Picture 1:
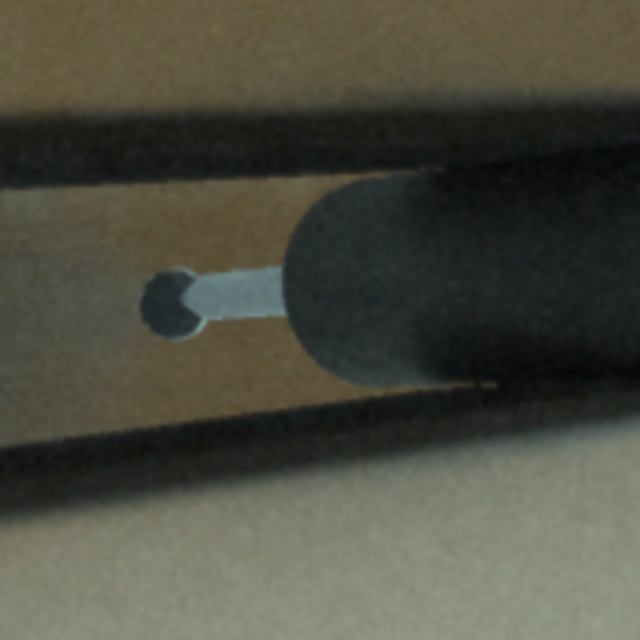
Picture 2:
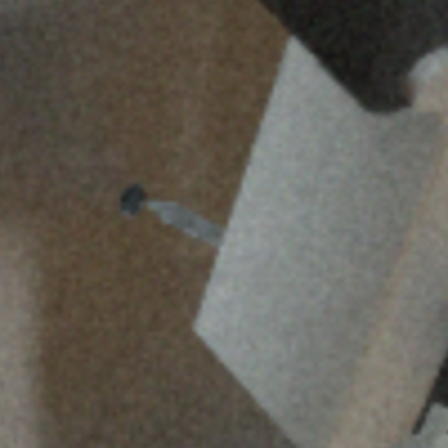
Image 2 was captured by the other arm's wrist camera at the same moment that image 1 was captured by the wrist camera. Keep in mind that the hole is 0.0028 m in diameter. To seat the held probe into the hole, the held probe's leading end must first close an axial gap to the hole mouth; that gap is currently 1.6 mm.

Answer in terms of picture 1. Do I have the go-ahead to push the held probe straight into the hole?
Yes. It's lined up and straight, so slide it straight in.
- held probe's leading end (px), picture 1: (182, 299)
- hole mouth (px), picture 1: (175, 304)
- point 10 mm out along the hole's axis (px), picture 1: (286, 294)
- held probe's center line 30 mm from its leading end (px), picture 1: (557, 267)
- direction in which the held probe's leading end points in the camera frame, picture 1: [-0.65, 0.07, 0.76]
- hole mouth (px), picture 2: (133, 199)
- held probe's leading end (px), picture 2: (147, 200)
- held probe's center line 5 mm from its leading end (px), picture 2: (184, 220)
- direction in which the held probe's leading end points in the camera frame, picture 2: [-0.62, -0.37, 0.69]
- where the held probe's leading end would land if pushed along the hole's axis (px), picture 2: (135, 194)
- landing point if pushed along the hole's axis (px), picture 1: (165, 300)
